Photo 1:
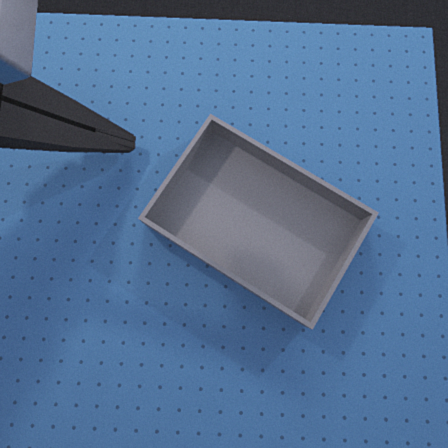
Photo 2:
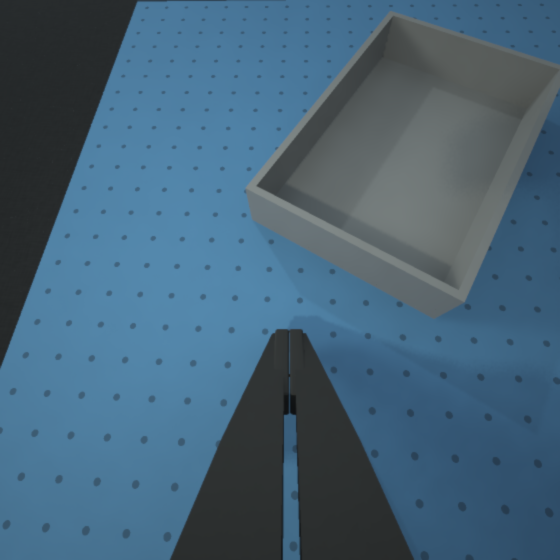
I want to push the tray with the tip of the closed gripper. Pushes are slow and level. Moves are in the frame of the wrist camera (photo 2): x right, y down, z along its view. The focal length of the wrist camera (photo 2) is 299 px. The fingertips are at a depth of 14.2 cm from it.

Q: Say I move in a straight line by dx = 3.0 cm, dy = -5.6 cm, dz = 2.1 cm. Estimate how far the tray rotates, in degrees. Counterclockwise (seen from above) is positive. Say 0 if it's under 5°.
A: 0

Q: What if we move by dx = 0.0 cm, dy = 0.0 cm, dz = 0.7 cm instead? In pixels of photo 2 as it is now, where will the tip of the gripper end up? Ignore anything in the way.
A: (288, 335)
